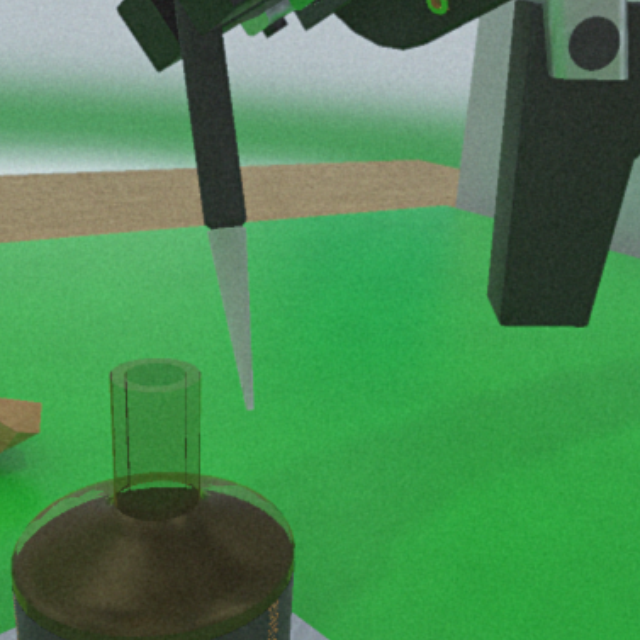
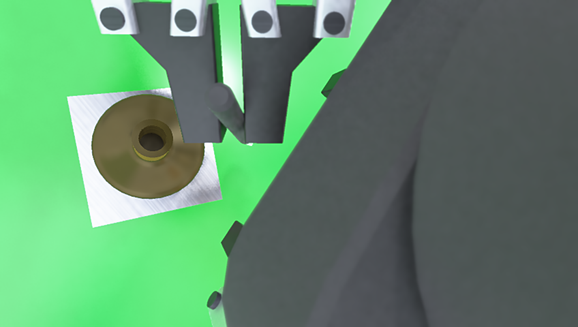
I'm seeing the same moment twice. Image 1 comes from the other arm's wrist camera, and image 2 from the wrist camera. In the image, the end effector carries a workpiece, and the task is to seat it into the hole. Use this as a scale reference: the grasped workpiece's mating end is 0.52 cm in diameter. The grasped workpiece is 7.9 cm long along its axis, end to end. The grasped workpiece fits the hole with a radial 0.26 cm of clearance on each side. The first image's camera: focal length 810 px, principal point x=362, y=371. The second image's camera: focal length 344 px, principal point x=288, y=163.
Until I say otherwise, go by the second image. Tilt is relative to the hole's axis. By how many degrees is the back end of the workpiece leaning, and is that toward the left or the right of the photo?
20.7°, toward the left.

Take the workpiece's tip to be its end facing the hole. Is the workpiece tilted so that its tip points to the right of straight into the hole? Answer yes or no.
yes

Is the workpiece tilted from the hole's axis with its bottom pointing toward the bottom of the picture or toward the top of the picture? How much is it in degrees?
0.8° down

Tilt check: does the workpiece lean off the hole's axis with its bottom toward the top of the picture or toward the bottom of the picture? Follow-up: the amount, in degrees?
0.8° down

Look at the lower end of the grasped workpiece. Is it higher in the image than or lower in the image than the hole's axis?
Lower
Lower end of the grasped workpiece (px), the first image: x=250, y=409
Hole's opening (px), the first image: x=155, y=374
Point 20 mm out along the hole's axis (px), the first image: x=153, y=263
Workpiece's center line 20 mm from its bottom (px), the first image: x=230, y=261
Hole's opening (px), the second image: x=152, y=138
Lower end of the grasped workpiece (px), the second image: x=251, y=144
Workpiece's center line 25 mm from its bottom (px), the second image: x=245, y=136
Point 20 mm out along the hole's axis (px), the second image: x=153, y=131
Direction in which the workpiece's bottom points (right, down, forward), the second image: [-0.03, 0.06, 1.00]
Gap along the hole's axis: 9.8 mm
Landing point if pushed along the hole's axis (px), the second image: x=244, y=146
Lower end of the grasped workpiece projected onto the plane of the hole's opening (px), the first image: x=248, y=472

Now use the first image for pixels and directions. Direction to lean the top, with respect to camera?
Toward the camera.
